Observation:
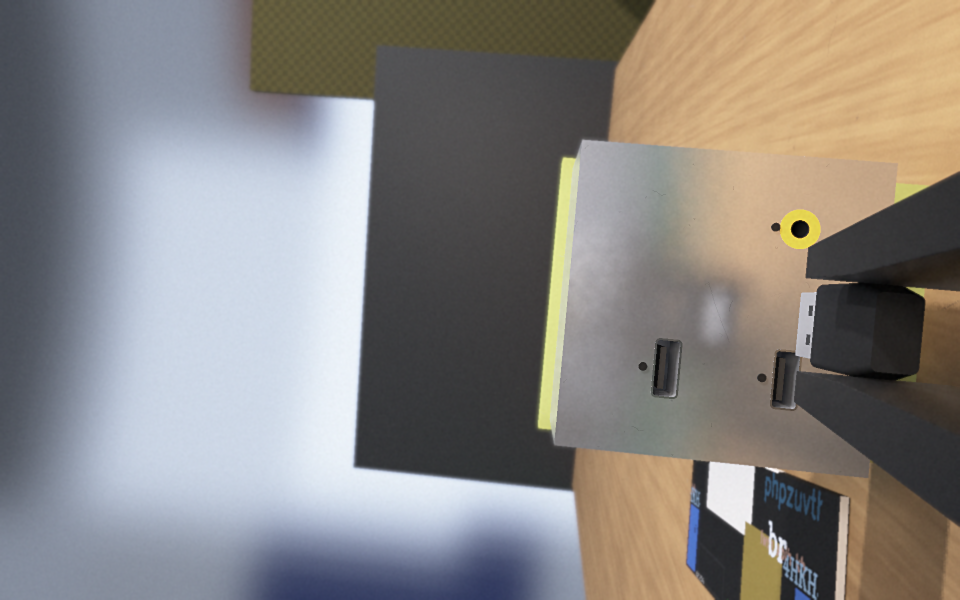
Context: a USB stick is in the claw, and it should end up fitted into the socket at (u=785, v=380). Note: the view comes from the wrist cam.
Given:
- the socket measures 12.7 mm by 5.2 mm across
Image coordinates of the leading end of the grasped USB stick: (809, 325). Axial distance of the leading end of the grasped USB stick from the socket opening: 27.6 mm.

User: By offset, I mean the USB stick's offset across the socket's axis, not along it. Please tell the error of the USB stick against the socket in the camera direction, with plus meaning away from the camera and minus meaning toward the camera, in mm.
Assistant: -7.8 mm
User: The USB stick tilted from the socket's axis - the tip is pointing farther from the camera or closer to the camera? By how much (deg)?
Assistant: 0°
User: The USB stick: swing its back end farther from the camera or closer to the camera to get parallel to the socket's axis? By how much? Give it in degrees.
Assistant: 0°
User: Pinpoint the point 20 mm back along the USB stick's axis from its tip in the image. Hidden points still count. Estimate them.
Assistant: (858, 329)
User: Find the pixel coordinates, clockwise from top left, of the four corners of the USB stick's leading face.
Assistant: (800, 292), (825, 294), (819, 358), (794, 355)
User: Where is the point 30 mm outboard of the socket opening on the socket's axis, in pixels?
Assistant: (843, 398)
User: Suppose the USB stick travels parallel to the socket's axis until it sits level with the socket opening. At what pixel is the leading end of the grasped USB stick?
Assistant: (762, 320)
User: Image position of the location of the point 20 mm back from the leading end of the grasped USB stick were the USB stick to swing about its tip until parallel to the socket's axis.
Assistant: (858, 329)
